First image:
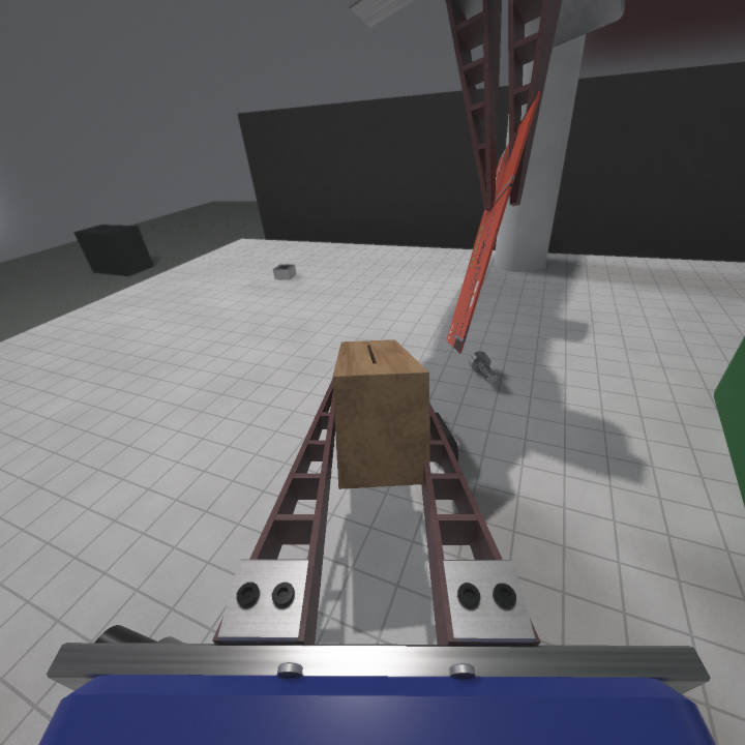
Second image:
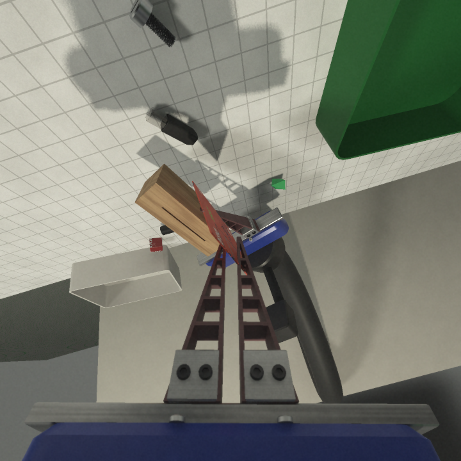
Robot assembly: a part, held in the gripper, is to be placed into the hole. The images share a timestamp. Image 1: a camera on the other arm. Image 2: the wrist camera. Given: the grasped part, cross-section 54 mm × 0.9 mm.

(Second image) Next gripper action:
Swing the part's rear end 11° left and 13° away from the camera, pivoting on its tip. Roll it 9° counterclockwise, as seen from its rear end. Move the part 20.9 mm left and 27.9 mm away from the camera. Then push it straight in.
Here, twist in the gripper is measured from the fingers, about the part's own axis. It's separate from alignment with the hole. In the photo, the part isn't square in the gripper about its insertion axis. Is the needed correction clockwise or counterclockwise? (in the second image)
Clockwise
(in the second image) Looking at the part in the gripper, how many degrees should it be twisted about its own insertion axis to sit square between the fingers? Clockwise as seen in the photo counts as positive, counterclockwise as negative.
32°
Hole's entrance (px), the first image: (371, 352)
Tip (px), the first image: (452, 346)
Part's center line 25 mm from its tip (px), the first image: (469, 288)
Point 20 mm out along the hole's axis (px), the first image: (369, 304)
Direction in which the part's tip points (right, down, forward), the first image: [-0.25, 0.95, 0.18]
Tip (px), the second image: (210, 205)
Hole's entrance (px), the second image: (184, 225)
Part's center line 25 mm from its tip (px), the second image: (216, 217)
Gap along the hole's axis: 1.2 mm
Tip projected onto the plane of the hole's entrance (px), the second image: (210, 204)
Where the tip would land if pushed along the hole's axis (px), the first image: (452, 349)
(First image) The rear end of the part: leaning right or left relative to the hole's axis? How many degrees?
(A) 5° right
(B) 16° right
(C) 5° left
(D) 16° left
B
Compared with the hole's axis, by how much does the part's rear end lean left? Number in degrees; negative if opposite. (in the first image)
-16
